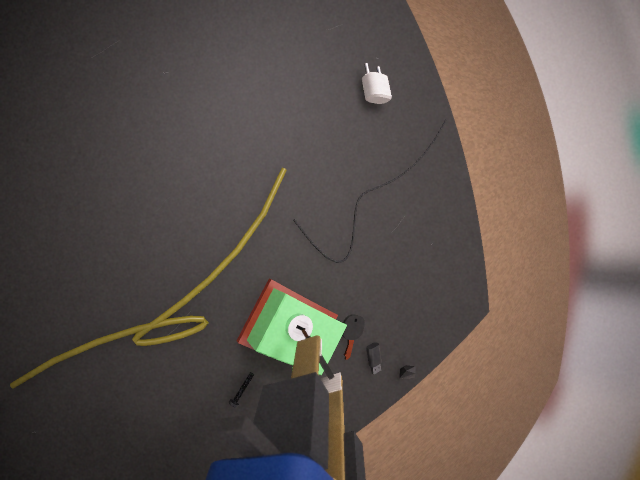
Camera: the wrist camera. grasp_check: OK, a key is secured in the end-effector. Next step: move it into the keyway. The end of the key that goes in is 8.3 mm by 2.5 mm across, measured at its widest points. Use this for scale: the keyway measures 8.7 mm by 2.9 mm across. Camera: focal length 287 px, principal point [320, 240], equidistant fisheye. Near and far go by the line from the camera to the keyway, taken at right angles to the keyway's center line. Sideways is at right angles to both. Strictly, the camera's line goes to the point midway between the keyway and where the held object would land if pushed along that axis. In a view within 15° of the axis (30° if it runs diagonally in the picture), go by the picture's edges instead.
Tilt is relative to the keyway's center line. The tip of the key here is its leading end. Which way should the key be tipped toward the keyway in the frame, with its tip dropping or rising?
dropping
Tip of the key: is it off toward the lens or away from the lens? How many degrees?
Away from the lens, 6°
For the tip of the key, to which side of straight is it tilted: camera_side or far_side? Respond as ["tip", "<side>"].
["tip", "far_side"]
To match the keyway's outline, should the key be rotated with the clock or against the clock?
against
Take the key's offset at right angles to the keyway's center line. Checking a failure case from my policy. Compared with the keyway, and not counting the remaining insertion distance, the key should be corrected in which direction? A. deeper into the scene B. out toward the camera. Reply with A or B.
A
